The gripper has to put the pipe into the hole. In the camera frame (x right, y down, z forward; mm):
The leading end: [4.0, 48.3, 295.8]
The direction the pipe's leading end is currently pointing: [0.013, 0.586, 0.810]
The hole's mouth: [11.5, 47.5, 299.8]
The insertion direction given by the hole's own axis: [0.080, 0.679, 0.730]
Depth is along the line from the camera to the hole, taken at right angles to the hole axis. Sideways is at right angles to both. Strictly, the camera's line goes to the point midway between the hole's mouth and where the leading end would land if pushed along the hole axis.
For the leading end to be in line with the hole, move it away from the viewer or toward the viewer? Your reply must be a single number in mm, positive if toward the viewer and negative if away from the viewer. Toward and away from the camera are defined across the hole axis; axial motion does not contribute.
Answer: -2.8
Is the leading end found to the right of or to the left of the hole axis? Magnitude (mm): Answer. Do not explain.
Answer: left, 7.5 mm
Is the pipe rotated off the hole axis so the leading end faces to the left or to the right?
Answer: left
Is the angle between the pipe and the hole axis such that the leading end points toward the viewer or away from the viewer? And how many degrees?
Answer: away, 7°
